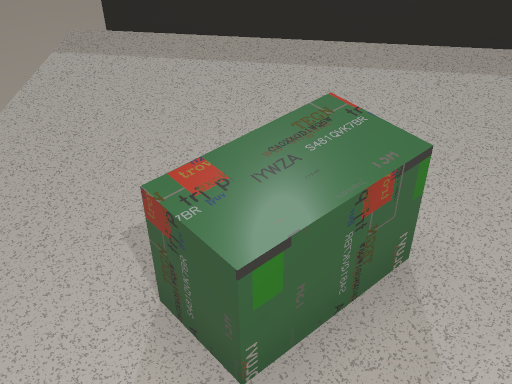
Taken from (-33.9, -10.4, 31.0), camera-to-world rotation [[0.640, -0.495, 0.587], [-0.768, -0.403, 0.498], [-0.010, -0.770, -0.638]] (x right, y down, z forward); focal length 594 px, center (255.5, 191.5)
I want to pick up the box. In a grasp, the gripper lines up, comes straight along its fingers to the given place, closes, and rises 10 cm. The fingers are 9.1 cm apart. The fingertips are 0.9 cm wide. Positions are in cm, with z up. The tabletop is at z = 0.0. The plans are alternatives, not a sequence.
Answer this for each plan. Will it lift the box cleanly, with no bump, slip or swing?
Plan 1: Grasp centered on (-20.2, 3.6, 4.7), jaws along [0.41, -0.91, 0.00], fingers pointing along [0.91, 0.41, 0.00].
No.
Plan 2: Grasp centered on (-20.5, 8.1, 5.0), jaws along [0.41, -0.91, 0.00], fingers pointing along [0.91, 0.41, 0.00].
No.
